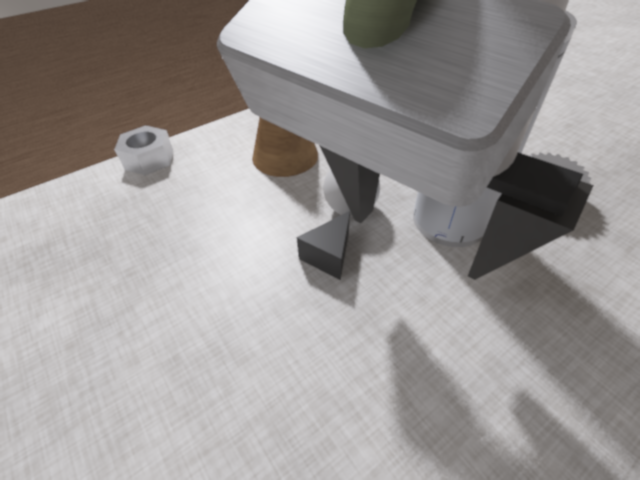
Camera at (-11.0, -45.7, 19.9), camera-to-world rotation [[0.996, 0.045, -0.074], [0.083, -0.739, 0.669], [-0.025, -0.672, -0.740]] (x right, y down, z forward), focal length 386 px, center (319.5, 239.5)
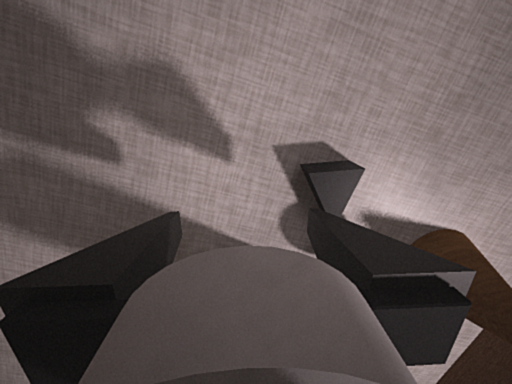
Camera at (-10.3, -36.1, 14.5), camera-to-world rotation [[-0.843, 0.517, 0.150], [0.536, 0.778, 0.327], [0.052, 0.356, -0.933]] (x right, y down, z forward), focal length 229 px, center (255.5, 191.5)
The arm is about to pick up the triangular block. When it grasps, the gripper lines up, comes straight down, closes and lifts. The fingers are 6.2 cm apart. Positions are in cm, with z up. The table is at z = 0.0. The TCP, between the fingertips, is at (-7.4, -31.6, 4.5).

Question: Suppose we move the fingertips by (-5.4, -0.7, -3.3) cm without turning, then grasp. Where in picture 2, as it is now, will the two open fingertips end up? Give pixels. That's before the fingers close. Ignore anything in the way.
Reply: (261, 139) and (367, 139)

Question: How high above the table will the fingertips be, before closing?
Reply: 1.2 cm

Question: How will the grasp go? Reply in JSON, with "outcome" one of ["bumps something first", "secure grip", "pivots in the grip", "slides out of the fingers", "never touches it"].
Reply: {"outcome": "never touches it"}

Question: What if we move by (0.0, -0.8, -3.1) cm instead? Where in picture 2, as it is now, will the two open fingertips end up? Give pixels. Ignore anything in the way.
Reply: (185, 188) and (288, 187)

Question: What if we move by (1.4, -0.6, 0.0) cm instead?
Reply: (149, 228) and (277, 224)
